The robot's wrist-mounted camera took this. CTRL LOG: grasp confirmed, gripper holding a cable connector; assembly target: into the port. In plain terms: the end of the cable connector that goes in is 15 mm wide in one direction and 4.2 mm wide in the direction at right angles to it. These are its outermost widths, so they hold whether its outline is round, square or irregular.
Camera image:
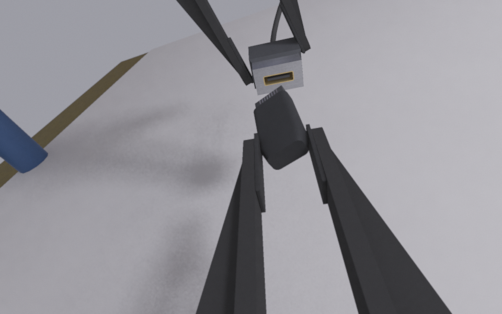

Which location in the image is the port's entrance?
(278, 78)
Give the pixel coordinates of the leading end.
(270, 97)
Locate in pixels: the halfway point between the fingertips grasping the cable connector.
(283, 139)
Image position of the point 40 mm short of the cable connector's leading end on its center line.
(285, 149)
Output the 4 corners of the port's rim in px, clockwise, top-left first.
(263, 77), (292, 71), (293, 79), (265, 85)
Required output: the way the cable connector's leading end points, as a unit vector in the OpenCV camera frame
[-0.08, -0.62, 0.78]
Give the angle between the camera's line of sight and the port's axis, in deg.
25°
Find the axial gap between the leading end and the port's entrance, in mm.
26 mm
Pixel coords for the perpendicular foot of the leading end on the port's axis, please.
(284, 101)
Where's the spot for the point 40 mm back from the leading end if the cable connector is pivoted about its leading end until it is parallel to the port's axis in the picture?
(278, 152)
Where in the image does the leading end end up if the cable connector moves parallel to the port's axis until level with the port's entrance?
(266, 74)
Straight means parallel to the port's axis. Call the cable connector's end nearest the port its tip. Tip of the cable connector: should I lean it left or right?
Right.
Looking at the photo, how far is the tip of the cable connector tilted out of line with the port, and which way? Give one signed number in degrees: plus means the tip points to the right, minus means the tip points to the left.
-4°
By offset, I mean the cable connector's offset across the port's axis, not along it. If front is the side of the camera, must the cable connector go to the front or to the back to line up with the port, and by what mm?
To the back, 4 mm.
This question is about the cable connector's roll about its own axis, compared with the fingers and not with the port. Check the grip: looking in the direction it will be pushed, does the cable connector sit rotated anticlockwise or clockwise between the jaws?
It sits rotated anticlockwise between the jaws.
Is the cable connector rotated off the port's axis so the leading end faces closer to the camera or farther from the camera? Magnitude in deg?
Farther, 1°
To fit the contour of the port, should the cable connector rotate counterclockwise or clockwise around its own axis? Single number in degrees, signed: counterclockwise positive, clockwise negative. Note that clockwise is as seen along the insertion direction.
-25
